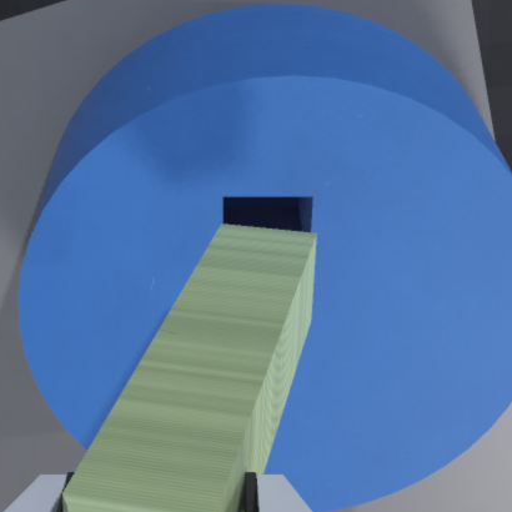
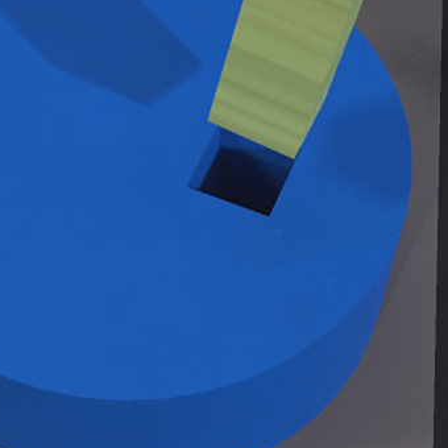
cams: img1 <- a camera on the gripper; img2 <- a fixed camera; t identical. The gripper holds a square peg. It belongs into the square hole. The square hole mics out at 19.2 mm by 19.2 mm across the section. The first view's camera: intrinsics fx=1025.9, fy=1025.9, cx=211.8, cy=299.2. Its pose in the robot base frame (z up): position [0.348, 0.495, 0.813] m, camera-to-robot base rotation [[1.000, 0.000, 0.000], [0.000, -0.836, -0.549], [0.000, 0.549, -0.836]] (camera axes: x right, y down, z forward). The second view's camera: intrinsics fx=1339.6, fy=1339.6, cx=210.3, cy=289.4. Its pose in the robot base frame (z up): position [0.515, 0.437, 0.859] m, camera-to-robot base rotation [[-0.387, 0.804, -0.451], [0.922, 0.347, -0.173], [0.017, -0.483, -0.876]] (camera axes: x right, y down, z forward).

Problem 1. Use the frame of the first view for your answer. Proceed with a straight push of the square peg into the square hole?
Not yet. Tilt the square peg's tail end 12.2 degrees to the right and 8.2 degrees away from the viewer, pivoting on its leading end. Move the square peg 4 mm away from the viewer. Then push it straight in.
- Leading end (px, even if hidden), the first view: x=267, y=270
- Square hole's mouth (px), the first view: x=266, y=235
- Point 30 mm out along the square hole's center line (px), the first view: x=273, y=313
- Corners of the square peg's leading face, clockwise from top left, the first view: x=227, y=227, x=312, y=235, x=307, y=312, x=225, y=303
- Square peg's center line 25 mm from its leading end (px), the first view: x=242, y=327
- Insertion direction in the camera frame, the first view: [0.00, -0.55, 0.84]
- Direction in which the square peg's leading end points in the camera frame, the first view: [0.23, -0.43, 0.87]
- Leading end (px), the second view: x=265, y=115
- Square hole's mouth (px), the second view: x=244, y=167
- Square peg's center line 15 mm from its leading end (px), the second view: x=284, y=60
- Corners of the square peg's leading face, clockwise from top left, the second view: x=242, y=74, x=316, y=107, x=289, y=157, x=212, y=123
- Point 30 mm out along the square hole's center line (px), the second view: x=250, y=81
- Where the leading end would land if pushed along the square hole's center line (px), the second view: x=260, y=170
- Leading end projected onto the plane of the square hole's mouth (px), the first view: x=263, y=221
